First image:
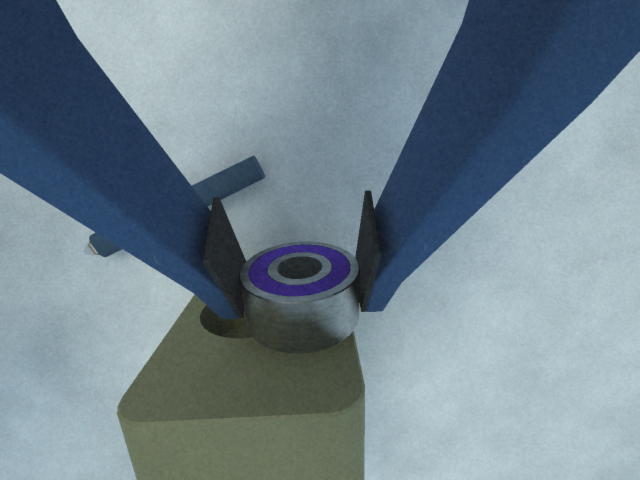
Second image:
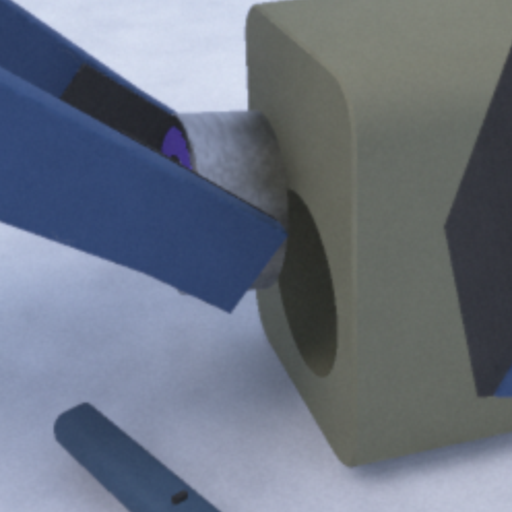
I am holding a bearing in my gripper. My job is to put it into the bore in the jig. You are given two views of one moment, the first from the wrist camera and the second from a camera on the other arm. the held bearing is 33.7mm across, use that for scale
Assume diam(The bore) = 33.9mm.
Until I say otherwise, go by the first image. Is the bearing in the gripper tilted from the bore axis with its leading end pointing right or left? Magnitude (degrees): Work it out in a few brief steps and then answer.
Leading end at (303, 312)
10 mm back along its center line: (301, 284)
If it were straight, that would be at (301, 282)
The difference has a component of 0.7 px left
At about 3.44 px/mm, that's 0.7 / 3.44 = 0.2 mm
Its back end leans asin(0.2 / 10) = 1° that way, so its leading end points right
Answer: right, 1°

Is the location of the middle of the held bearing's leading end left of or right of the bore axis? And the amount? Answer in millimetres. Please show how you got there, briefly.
Leading end at (303, 312), bore at (253, 307)
Gap along the axis ≈ 2.8 mm
Pushed straight in, it lands at (303, 320)
Its miss has a component of 48.6 px right
Scale that way ≈ 3.19 px/mm
Offset = 48.6 / 3.19 = 15.2 mm
Answer: right, 15.2 mm

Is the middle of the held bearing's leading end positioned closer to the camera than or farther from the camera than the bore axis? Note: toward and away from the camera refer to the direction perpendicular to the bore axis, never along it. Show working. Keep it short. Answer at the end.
The first image: leading end at (303, 312), bore at (253, 307)
The second image: leading end at (257, 199), bore at (303, 282)
Let g be the gap along the axis, d the offset away from the first image's camera, and s the offset to the right in the first image
s ≈ 15.2 mm
In the first image it looks -3.7 mm out along the axis: 0.88 g + 0.48 d - 0.04 s = -3.7
In the second image it looks -16.8 mm across the axis (down is positive): 0.92 d - 0.4 s = -16.8
Solving: g = 2.8 mm, d = -11.7 mm
Answer: closer

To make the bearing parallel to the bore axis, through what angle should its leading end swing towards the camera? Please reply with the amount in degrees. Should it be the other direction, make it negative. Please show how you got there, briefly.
Leading end at (303, 312)
10 mm back along its center line: (301, 284)
If it were straight, that would be at (301, 282)
The difference has a component of 1.8 px closer to the camera
At about 1.53 px/mm, that's 1.8 / 1.53 = 1.2 mm
Its back end leans asin(1.2 / 10) = 7° that way, so its leading end points farther from the camera
Answer: 7
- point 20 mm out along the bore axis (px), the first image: (247, 251)
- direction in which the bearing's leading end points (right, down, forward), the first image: [0.04, 0.90, 0.43]
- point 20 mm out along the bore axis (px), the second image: (194, 302)
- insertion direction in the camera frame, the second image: [0.97, -0.15, 0.19]
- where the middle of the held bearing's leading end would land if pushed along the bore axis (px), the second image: (272, 197)

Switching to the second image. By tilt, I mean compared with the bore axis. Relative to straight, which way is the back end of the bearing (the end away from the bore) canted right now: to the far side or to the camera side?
Camera side
